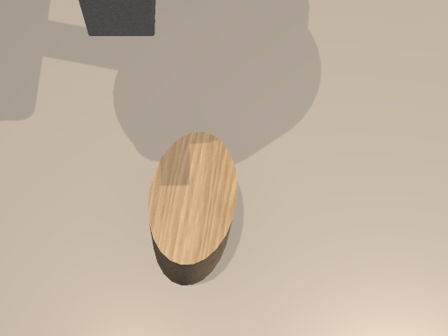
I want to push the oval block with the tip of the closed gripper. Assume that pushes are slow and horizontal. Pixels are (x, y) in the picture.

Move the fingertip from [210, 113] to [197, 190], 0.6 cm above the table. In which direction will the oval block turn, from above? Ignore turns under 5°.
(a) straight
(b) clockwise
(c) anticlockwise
a
